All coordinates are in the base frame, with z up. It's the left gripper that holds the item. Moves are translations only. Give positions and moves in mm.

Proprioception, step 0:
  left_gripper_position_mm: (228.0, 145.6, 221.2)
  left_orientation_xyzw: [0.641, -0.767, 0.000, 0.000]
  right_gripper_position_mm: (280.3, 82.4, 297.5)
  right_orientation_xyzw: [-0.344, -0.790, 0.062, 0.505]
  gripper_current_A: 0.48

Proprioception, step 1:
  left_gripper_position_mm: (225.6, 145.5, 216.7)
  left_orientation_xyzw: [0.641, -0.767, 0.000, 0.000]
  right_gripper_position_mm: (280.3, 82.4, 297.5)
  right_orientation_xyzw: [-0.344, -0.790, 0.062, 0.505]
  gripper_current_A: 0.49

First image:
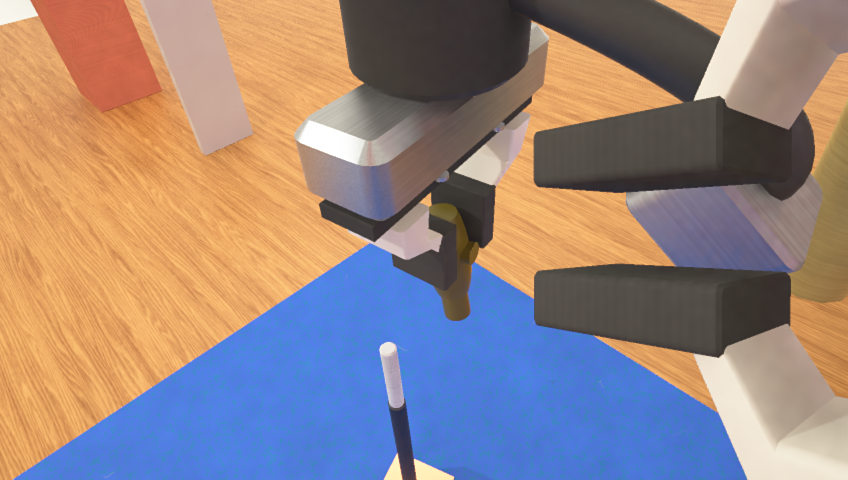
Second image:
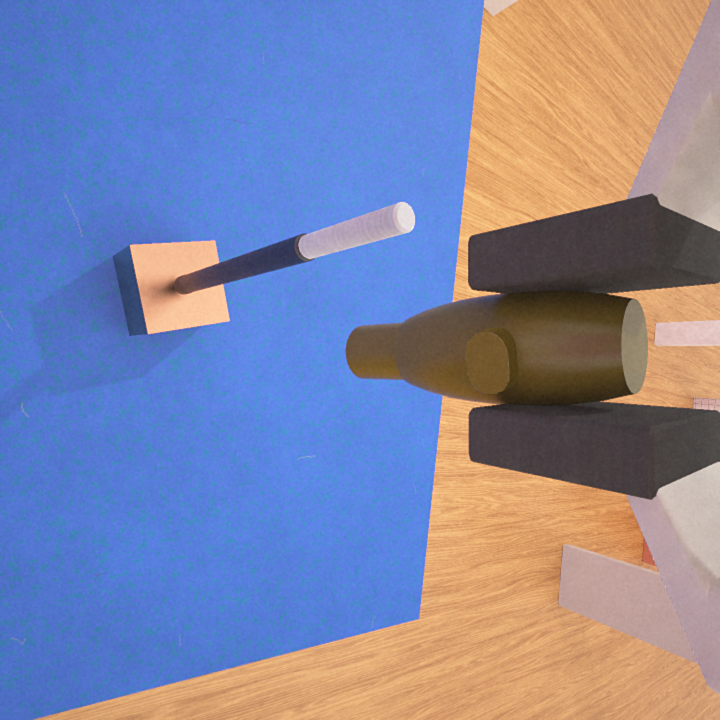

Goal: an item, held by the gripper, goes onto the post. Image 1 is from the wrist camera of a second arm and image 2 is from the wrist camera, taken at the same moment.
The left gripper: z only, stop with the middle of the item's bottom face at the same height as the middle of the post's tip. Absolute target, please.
(225.6, 145.5, 215.8)
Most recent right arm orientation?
[-0.344, -0.790, 0.062, 0.505]
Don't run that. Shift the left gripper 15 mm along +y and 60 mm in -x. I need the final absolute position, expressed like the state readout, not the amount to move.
(165.6, 160.5, 216.7)
